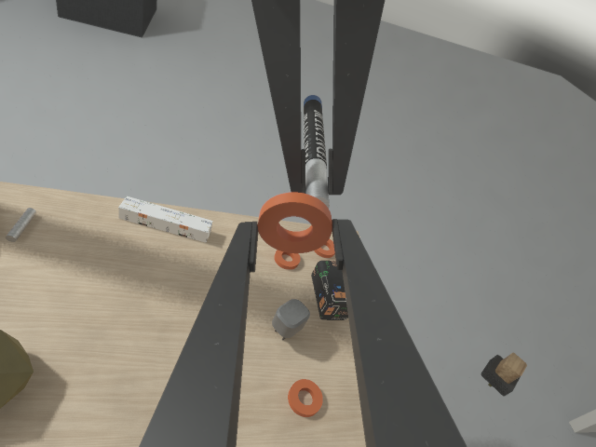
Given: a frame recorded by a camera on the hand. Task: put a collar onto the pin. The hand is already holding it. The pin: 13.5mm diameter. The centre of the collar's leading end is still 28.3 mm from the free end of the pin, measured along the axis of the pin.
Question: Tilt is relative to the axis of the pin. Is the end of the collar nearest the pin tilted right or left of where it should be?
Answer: right
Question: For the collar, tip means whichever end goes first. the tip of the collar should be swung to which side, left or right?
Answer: left
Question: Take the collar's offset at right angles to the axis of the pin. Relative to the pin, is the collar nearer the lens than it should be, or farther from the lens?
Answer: Nearer
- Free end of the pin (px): (317,206)
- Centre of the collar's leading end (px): (295,219)
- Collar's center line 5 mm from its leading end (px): (294,226)
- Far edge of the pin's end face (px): (317,214)
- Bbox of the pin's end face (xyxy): [305, 196, 329, 214]
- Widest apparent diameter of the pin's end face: 24 px
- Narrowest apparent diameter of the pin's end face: 18 px
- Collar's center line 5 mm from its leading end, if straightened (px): (295,226)
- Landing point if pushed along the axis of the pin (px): (296,183)
